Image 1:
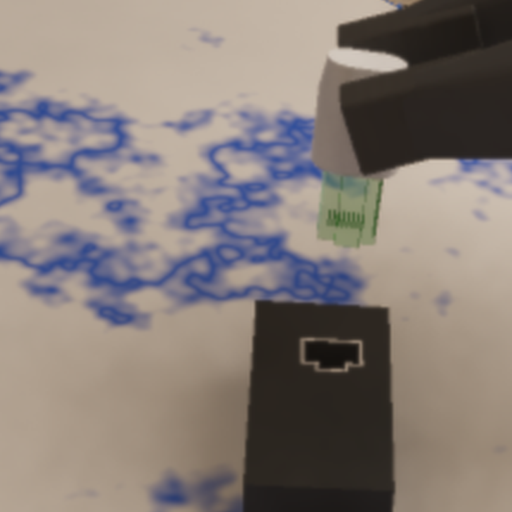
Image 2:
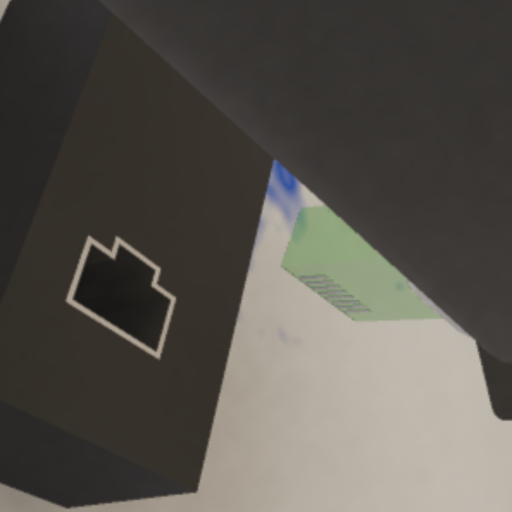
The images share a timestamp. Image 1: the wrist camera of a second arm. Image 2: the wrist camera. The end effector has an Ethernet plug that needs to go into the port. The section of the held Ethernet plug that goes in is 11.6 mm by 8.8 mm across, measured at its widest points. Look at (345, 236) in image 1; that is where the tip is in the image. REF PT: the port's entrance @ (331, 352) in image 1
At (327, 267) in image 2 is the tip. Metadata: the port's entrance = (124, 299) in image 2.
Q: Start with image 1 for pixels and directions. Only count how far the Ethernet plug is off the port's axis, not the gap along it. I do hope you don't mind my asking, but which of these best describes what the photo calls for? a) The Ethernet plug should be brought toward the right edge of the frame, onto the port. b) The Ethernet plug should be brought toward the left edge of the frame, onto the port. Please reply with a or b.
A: b
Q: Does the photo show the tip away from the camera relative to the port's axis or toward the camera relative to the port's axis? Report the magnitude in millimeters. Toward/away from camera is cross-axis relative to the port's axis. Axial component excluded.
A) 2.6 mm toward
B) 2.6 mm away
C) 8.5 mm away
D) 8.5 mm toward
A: B
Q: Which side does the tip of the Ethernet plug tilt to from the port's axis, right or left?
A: Left
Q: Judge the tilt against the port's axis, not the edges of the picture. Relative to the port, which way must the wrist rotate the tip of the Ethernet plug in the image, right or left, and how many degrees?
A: Right, 4 degrees
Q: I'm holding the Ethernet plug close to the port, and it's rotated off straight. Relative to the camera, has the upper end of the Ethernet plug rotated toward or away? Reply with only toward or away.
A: away
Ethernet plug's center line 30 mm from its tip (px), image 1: (364, 91)
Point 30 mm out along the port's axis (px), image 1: (337, 236)
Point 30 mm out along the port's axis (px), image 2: (353, 252)
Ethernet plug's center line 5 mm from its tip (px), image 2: (366, 264)
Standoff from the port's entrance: 28.4 mm
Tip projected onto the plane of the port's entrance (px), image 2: (107, 311)
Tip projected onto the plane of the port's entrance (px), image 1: (339, 345)
